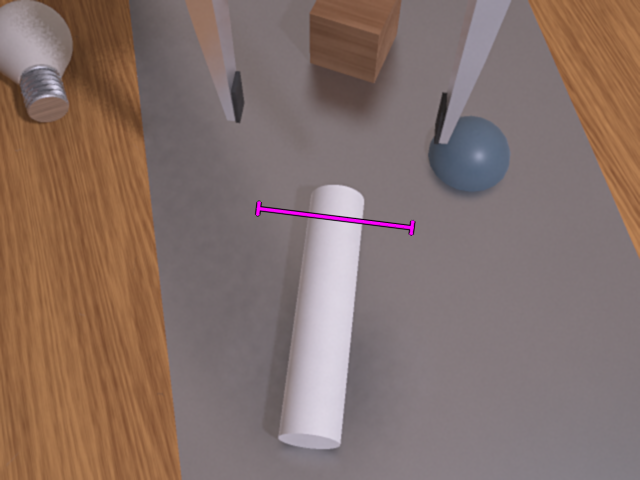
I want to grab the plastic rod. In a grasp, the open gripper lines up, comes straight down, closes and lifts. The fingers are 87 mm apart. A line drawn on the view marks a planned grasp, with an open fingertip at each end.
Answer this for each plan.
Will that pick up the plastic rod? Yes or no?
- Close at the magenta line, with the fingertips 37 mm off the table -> No
